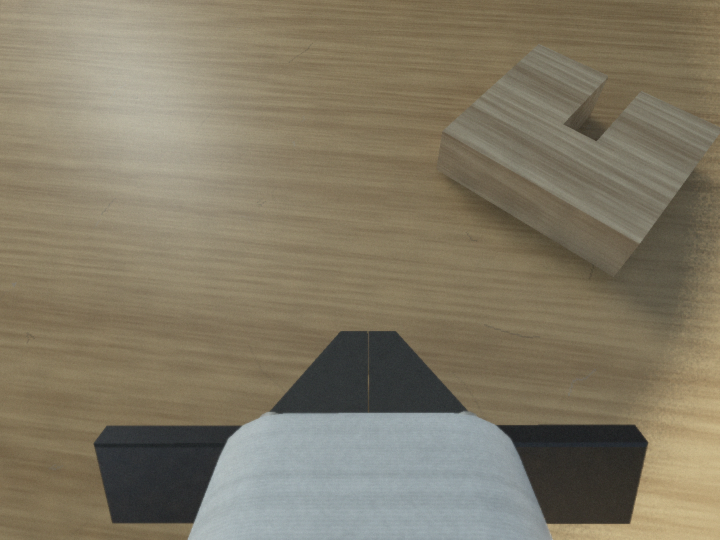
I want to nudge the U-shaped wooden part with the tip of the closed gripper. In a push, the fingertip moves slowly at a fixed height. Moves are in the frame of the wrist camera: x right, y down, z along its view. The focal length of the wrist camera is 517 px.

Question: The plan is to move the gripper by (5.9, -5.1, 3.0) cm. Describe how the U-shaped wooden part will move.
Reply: It slides along with almost no turn.

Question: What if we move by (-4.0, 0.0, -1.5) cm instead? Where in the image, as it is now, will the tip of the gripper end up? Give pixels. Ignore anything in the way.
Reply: (211, 349)
